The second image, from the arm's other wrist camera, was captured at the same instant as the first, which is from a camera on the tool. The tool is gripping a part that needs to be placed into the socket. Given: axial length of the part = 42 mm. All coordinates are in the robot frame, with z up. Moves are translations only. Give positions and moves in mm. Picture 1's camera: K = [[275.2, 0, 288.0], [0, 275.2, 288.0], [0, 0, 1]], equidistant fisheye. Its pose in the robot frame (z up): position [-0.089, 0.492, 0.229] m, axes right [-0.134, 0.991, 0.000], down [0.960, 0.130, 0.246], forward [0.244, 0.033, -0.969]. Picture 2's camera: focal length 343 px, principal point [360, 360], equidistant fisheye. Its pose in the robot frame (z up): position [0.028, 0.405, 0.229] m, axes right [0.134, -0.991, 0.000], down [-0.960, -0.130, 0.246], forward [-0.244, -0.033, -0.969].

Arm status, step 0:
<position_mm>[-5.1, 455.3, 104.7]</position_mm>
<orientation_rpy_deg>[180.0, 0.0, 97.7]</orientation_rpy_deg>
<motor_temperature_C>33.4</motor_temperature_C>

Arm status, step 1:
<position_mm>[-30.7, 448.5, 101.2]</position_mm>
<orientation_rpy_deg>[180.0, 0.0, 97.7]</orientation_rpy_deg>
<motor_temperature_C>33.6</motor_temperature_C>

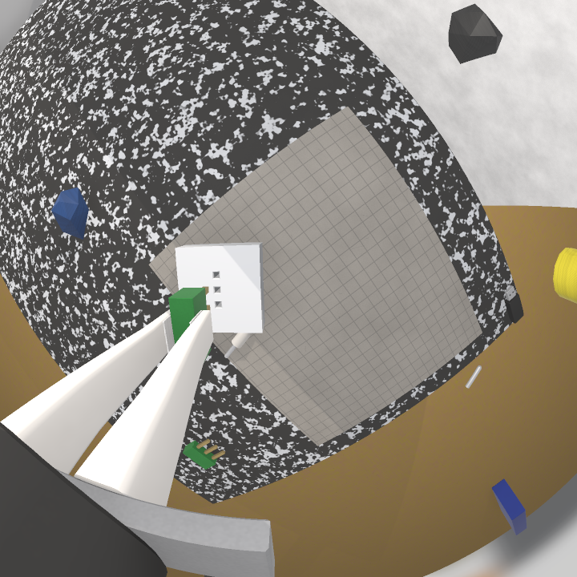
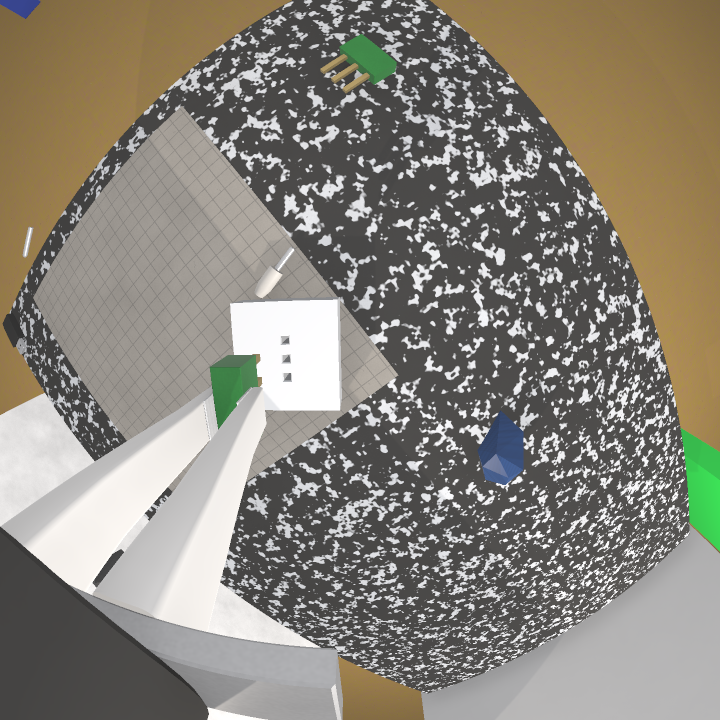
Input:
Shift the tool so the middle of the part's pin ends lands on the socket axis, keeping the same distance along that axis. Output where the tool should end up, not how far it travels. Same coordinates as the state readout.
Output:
[-29.8, 443.7, 101.2]
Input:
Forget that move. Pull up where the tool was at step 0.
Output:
[-5.1, 455.3, 104.7]
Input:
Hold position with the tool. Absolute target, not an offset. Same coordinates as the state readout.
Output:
[-30.7, 448.5, 101.2]
